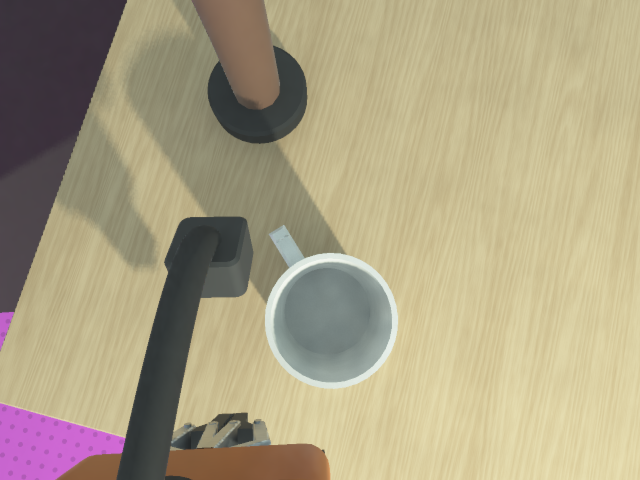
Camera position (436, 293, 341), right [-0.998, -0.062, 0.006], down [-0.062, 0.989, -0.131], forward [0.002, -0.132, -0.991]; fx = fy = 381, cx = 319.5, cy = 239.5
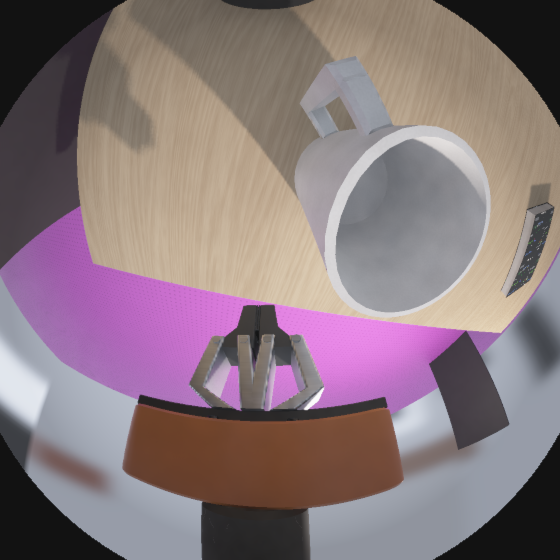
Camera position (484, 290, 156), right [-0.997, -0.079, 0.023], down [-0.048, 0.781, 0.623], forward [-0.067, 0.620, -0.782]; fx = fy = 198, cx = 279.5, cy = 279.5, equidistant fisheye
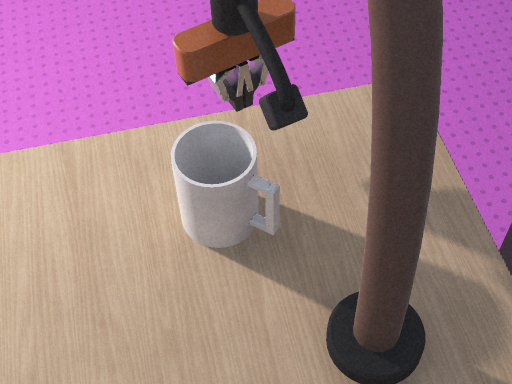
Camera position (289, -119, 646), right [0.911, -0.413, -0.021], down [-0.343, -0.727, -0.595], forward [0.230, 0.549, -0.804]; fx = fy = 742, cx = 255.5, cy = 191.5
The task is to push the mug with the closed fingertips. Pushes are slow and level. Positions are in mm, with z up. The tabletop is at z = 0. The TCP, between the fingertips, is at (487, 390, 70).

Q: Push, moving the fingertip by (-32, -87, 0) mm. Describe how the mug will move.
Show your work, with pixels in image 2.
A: The push goes from (260, 316) to (339, 184).
In image 2, it goes mostly up.
The center of mass is at (364, 186). Projected to the push's height, it's at (384, 198).
The push's line passes left of the center of mass.
Pushing up, left of the center of mass, turns it clockwise.
Answer: It slides, and turns clockwise by about 15° (seen from above).
